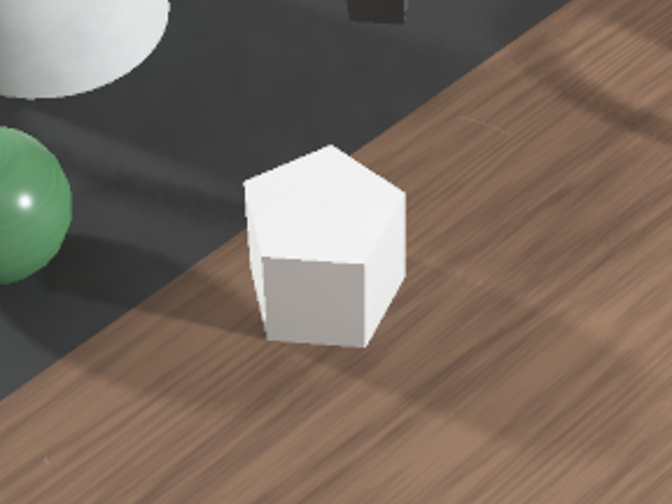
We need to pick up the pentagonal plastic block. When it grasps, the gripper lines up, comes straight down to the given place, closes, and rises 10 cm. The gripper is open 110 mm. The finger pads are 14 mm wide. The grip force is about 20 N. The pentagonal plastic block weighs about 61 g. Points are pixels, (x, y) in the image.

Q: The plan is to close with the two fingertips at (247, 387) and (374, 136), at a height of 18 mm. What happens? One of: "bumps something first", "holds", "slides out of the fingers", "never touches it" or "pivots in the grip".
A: holds
